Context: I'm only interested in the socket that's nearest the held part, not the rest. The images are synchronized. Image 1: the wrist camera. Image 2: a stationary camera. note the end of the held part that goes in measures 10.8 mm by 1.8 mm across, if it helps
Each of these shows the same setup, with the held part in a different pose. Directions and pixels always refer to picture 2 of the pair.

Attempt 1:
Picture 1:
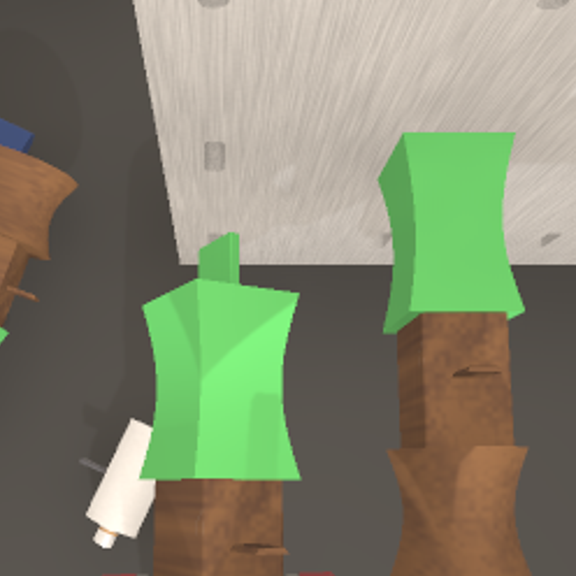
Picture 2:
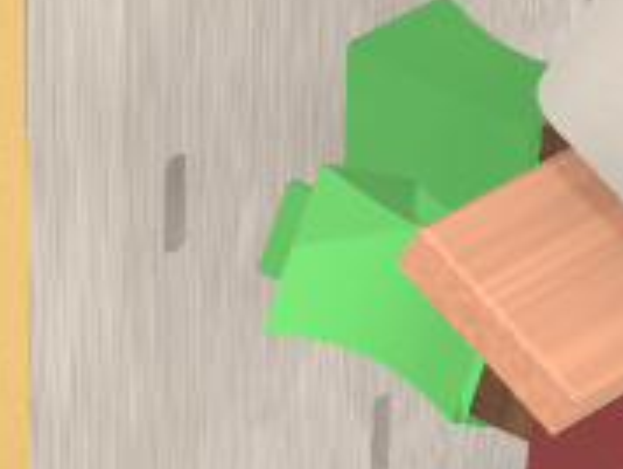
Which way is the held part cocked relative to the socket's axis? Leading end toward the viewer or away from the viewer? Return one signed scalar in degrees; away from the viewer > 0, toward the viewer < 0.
1

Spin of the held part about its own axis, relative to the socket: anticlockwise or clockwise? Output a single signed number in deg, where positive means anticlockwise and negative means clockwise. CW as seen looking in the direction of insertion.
-28

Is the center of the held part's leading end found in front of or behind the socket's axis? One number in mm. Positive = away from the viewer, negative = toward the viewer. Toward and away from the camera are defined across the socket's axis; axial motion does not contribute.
-1.5

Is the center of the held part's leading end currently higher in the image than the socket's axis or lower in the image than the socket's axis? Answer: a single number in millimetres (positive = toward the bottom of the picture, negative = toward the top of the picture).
-2.8

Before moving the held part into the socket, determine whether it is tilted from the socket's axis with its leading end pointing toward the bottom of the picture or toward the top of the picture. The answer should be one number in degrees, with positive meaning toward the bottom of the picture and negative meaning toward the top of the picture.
0

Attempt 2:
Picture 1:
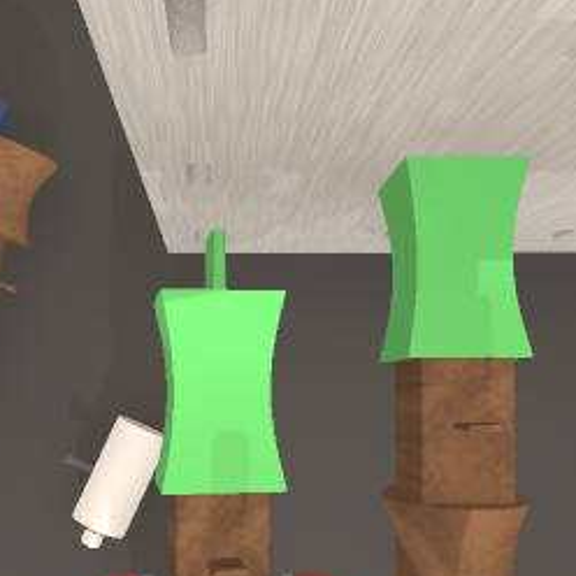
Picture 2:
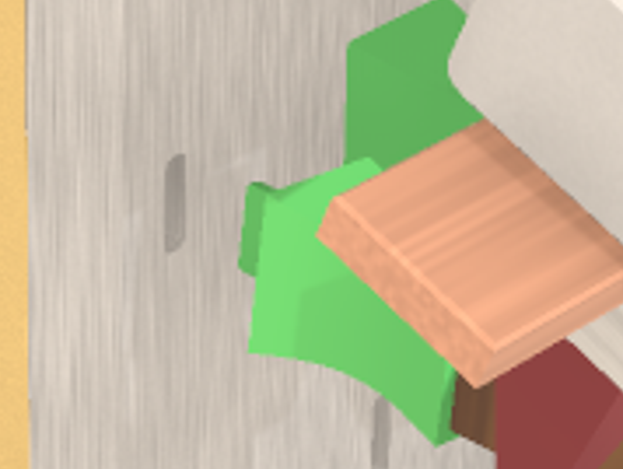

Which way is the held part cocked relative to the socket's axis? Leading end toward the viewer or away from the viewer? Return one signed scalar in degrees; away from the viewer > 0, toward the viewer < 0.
0

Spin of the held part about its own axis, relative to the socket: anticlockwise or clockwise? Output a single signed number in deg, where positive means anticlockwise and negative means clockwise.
-7

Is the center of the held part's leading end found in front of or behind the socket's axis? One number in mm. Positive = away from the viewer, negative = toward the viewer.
1.8

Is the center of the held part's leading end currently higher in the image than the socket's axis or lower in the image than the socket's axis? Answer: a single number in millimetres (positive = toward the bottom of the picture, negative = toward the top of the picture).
-1.4

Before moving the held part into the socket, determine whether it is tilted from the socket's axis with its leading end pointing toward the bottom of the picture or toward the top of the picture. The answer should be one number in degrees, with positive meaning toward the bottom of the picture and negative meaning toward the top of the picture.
0

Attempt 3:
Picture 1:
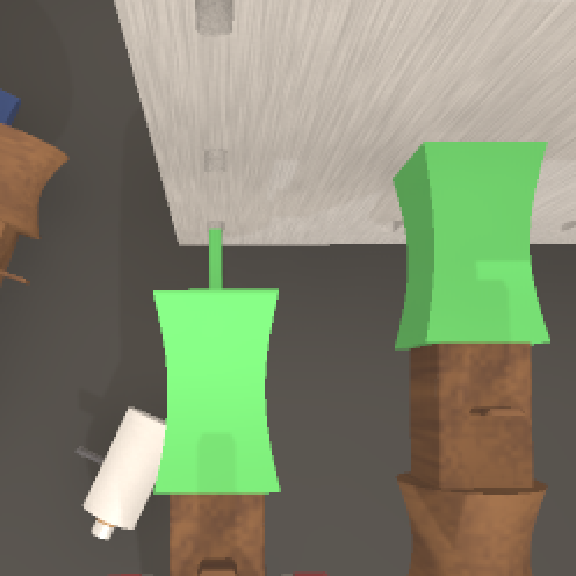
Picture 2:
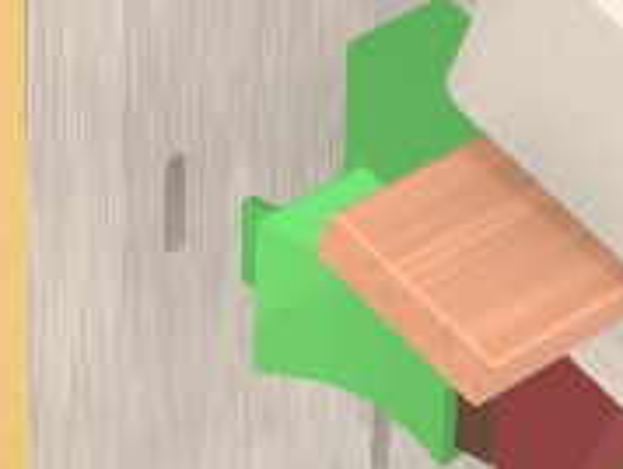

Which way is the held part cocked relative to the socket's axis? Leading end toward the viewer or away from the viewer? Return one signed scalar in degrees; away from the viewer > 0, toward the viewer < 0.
0

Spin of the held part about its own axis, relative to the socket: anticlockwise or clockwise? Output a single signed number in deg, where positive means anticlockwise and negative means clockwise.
0

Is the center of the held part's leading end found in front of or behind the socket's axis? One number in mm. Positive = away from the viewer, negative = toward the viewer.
0.0

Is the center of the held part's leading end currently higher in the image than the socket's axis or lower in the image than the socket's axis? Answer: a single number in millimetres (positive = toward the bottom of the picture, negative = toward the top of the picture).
0.0

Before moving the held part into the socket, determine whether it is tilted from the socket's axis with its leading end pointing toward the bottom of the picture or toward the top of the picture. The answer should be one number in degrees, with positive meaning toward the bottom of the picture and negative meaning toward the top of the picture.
0

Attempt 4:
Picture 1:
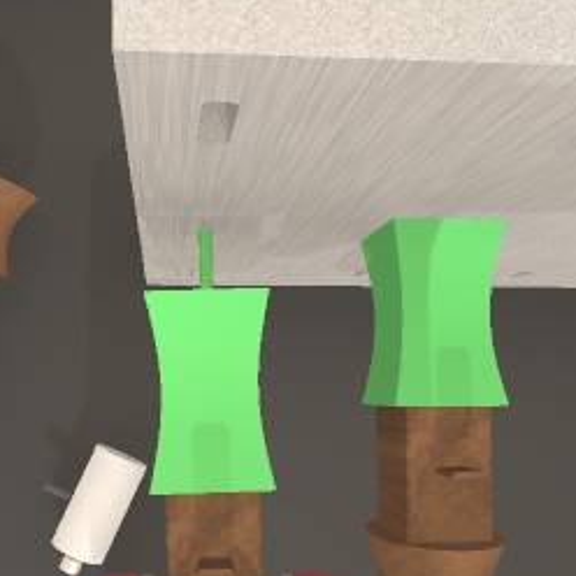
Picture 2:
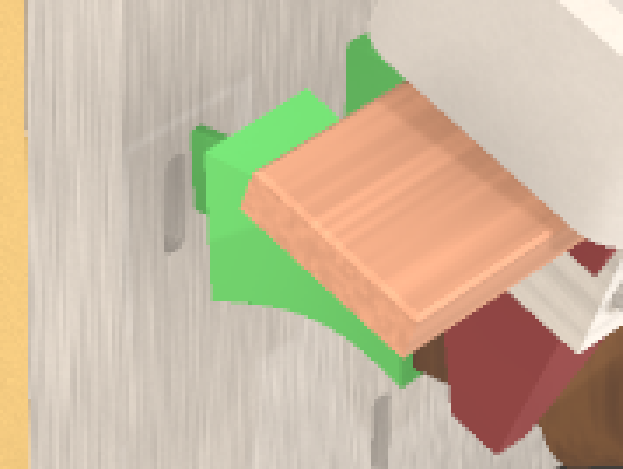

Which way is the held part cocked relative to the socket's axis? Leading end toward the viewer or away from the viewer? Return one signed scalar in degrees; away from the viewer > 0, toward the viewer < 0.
-1

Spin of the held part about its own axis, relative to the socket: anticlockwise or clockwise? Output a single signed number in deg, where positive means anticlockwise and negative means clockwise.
4

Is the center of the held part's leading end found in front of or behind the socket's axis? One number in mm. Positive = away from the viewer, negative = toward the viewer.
-2.0

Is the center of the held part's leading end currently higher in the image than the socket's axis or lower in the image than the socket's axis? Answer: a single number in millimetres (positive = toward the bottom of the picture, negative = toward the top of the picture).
-4.8

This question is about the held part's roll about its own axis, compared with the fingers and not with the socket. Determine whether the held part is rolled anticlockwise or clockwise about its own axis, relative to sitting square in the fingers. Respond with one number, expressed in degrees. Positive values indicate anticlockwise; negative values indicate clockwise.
0

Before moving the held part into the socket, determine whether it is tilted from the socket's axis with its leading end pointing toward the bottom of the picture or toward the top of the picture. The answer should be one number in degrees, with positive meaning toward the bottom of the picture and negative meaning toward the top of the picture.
1

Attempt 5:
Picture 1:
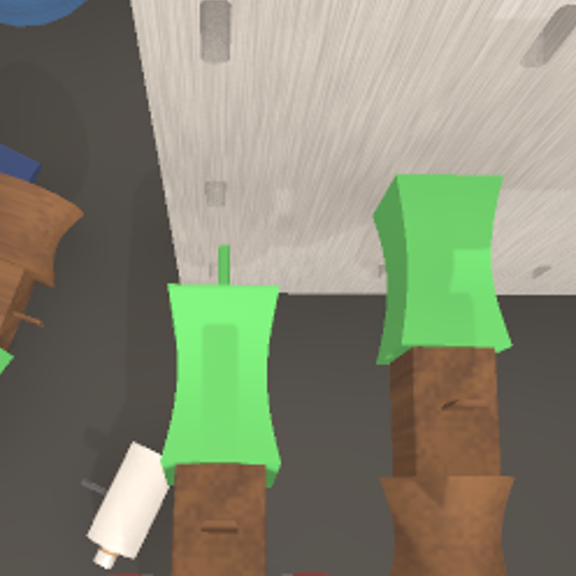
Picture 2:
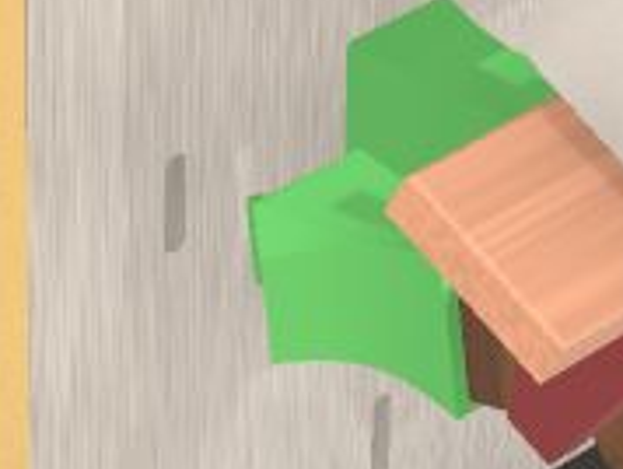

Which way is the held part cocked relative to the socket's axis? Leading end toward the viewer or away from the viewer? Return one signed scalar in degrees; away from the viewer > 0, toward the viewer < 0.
7

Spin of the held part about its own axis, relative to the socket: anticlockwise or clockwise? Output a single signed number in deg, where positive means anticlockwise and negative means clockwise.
0

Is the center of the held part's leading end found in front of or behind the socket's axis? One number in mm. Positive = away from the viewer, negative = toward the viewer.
1.5

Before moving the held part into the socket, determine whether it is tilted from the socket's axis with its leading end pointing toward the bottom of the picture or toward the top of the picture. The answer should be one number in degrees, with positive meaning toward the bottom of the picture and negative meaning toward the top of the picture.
8

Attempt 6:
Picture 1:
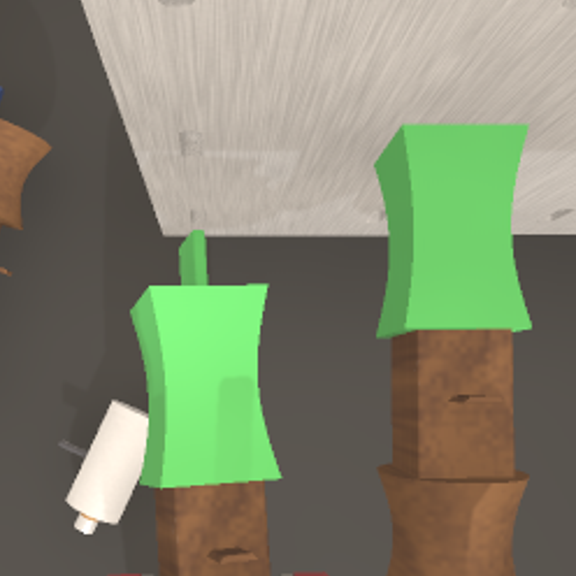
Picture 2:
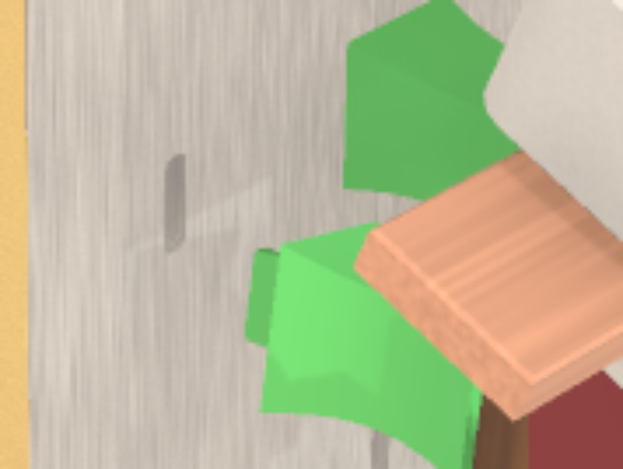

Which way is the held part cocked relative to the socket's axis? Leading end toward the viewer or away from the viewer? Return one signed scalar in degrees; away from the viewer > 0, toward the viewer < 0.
0

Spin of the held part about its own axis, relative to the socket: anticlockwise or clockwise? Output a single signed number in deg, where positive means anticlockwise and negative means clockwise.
-14

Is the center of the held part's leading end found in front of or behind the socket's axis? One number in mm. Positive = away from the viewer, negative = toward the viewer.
3.7

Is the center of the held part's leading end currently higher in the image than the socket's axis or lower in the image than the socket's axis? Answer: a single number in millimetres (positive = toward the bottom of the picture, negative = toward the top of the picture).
5.1

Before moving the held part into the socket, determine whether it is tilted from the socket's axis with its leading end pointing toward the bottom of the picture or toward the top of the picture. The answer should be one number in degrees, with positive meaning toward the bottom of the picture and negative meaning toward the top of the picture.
5
